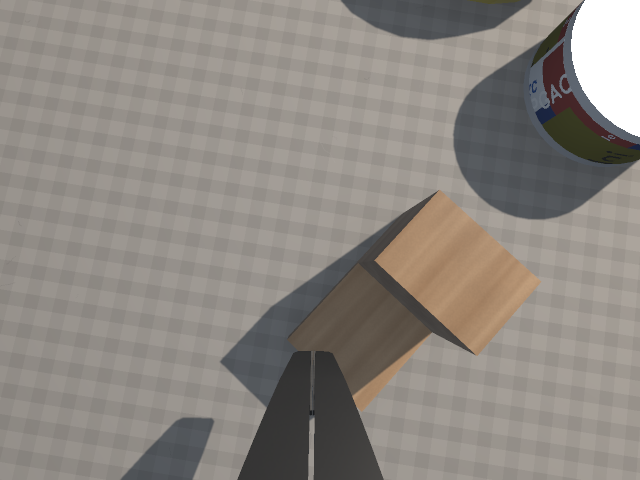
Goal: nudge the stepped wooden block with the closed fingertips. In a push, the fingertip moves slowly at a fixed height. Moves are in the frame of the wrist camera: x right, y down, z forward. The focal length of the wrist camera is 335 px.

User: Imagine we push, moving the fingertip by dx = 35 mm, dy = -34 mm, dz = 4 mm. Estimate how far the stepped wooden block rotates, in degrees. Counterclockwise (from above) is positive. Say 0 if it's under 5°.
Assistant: -13
